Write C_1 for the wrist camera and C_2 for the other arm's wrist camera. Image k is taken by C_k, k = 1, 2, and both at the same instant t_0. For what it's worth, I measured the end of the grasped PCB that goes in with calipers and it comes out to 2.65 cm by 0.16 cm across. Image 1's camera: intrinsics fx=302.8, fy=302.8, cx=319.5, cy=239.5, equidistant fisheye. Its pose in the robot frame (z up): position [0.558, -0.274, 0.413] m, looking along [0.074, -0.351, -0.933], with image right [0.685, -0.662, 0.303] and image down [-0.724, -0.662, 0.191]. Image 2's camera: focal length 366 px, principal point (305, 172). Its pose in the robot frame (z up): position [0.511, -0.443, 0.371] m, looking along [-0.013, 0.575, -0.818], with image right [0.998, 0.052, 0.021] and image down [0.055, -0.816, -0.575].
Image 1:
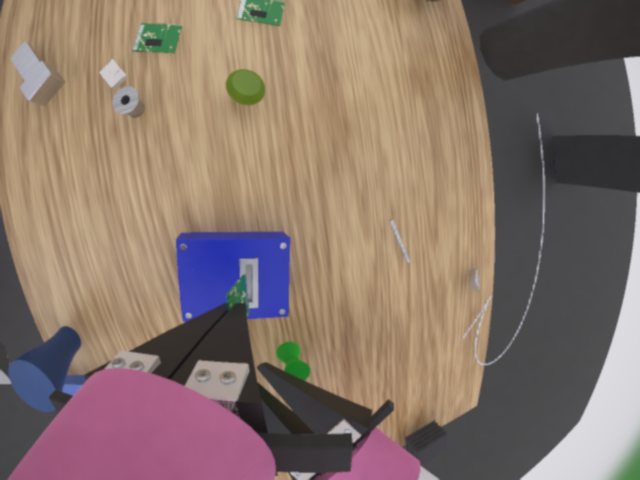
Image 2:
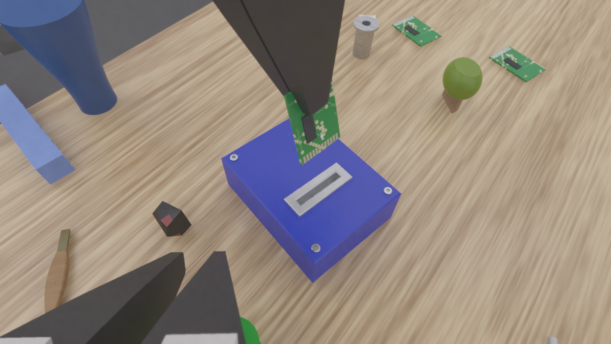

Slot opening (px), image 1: (249, 284)
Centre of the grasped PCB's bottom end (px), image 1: (246, 293)
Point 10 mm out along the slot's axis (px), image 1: (250, 289)
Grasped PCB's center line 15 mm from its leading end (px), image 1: (240, 302)
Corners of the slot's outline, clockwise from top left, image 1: (246, 265), (251, 265), (252, 302), (247, 302)
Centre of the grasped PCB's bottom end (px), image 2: (320, 150)
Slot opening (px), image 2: (319, 187)
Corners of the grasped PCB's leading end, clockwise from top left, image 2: (300, 164), (338, 136), (340, 137), (302, 165)
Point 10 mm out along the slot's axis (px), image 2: (320, 176)
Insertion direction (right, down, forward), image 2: [-0.02, 0.57, 0.82]
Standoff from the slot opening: 26 mm
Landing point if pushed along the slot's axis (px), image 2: (318, 179)
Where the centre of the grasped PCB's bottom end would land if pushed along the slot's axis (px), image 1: (243, 280)

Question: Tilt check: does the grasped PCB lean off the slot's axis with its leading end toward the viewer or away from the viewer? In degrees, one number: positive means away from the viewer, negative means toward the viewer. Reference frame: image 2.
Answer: -13

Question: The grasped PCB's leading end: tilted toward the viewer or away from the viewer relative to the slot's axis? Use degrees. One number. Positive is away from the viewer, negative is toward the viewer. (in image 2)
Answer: -13

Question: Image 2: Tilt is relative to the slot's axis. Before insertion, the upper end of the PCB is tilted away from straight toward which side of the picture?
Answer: Left

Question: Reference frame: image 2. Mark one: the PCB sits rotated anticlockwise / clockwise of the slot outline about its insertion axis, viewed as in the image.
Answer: anticlockwise

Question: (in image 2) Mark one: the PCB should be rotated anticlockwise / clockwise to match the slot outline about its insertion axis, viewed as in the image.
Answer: clockwise

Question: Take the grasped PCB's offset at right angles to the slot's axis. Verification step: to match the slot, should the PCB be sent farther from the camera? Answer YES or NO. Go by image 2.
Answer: NO

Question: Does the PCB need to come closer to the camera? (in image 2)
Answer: Yes.

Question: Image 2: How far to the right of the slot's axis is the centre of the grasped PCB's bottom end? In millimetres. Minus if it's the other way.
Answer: -1
